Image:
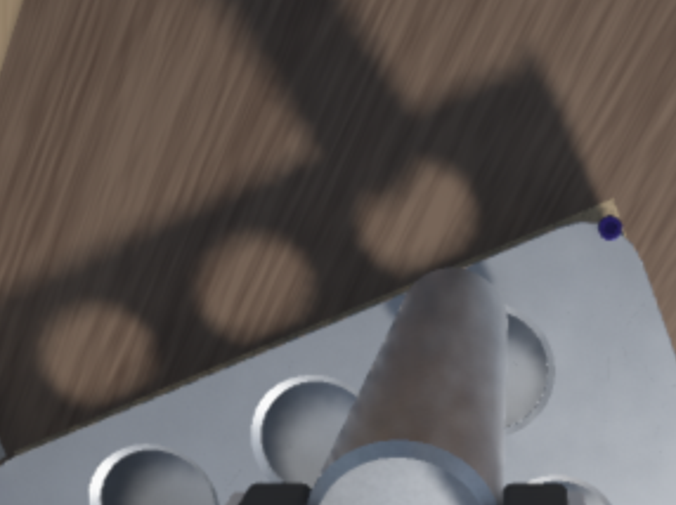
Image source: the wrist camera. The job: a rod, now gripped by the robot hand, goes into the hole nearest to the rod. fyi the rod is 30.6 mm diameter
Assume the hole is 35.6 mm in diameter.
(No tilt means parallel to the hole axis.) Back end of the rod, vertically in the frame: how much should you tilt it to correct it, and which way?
9.9°, up
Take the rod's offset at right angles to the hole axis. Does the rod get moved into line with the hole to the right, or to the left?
right
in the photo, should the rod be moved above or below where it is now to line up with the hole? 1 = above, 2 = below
2
